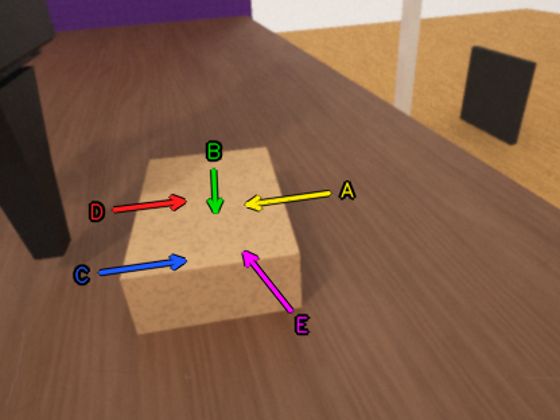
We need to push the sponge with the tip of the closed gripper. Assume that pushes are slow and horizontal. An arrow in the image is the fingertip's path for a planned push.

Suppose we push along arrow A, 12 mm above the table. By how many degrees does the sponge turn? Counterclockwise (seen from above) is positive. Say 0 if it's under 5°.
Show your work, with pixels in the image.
The push goes from [328, 193] to [248, 204].
In the image, it goes mostly left.
The center of mass is at [214, 222].
The push's line passes above the center of mass.
Pushing left, above the center of mass, turns it counterclockwise.
Answer: 8
